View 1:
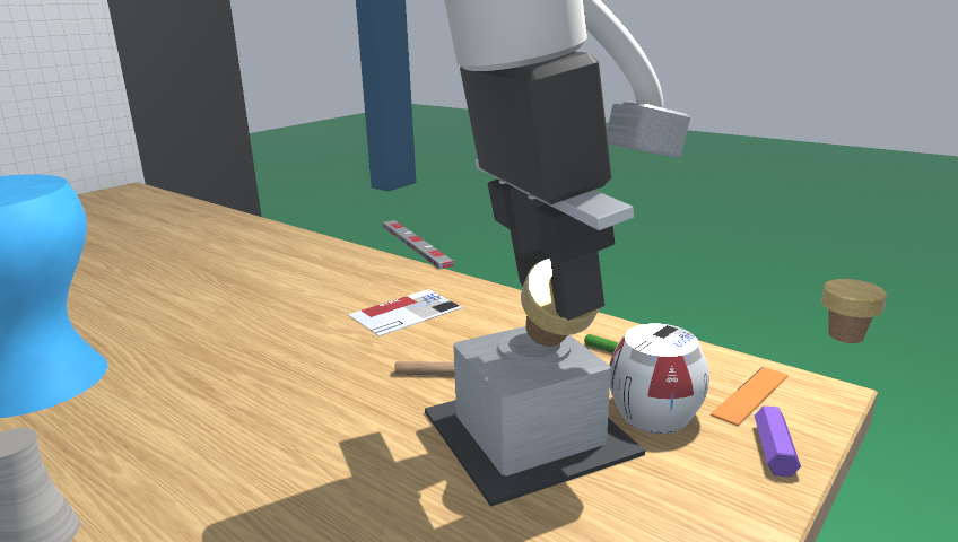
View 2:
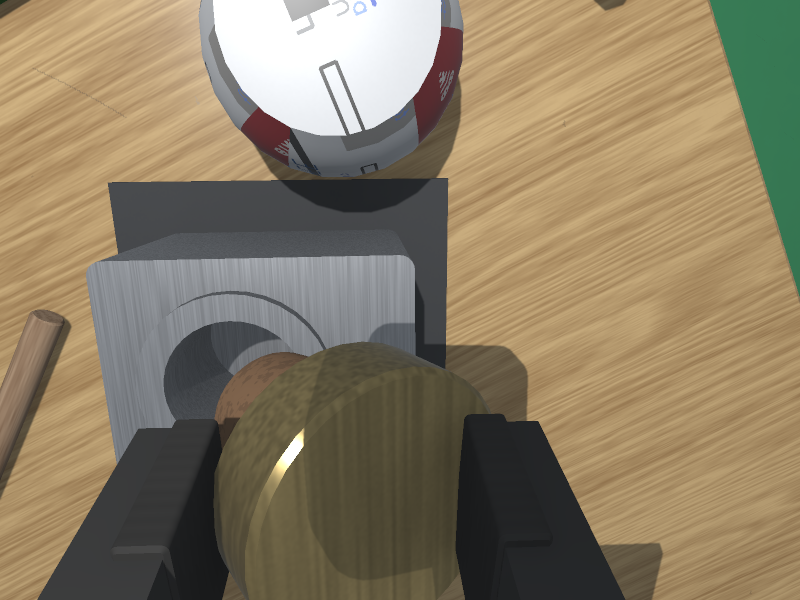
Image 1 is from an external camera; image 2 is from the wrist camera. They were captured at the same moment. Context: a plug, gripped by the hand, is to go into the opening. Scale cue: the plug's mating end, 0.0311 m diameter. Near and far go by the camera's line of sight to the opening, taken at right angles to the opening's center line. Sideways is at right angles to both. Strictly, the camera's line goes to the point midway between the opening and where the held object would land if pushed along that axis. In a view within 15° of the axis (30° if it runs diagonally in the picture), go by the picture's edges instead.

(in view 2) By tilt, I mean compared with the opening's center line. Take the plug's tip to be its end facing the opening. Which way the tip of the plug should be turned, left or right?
It should be turned to the right.
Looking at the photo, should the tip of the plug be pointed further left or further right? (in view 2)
It should be pointed further right.
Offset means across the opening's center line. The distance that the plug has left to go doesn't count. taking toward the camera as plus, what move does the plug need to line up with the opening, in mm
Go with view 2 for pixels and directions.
-6.3 mm
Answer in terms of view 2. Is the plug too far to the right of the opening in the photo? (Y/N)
Y
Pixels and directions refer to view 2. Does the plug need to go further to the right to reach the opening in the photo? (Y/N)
N
